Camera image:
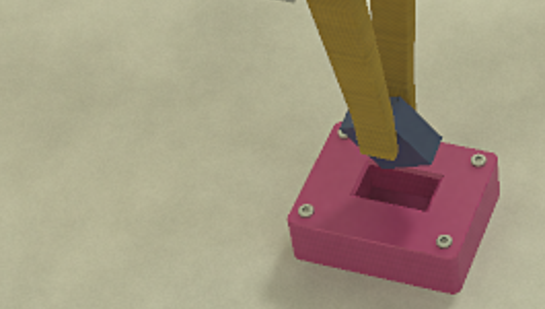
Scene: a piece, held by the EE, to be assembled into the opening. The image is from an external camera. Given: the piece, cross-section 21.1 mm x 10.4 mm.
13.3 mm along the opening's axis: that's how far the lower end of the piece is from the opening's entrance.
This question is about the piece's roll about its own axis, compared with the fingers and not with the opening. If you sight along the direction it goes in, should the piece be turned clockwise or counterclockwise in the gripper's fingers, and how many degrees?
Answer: Counterclockwise, 7 degrees

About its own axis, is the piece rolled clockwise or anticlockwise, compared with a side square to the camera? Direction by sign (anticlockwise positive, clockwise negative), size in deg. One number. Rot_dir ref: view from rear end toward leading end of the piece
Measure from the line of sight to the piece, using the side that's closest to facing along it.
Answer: +33

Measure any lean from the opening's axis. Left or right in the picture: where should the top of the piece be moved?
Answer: Right

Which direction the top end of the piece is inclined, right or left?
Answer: It is inclined to the left.

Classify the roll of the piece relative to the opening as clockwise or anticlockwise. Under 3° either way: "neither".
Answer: clockwise

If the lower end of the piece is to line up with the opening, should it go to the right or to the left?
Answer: left

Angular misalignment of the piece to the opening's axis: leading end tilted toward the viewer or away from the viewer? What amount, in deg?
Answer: 6° toward

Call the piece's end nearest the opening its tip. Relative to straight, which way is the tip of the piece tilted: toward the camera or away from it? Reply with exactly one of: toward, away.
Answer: toward
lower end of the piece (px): [413, 154]
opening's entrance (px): [396, 185]
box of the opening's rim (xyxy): [353, 161, 439, 209]
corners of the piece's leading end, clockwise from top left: [395, 142], [443, 138], [432, 165], [383, 169]
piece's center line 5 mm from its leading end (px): [403, 145]
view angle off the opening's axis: 41°
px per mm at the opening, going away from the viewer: 2.4
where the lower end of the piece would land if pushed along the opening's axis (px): [416, 181]
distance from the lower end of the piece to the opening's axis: 6 mm
